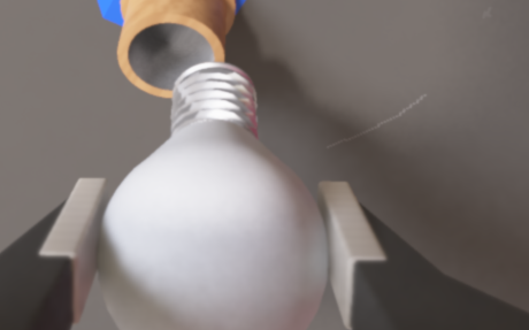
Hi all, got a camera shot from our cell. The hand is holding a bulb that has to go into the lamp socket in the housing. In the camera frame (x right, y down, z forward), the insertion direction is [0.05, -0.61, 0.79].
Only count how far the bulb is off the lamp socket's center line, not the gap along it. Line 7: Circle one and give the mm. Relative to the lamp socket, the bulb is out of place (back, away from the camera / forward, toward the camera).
Back, away from the camera, 2.3 mm

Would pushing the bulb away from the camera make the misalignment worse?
Yes

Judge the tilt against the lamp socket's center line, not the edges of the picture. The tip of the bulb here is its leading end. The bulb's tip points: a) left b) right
a

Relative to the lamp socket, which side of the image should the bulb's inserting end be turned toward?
Right

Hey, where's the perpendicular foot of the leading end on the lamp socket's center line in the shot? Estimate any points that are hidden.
(168, 78)

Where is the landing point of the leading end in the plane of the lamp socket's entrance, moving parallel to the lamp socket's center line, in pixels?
(215, 70)

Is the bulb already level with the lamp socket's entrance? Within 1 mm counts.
no

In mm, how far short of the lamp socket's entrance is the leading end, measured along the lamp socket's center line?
6.5 mm

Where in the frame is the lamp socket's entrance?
(170, 57)

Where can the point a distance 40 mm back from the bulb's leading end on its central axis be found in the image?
(212, 260)

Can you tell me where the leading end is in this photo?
(214, 91)

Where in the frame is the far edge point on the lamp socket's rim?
(168, 90)
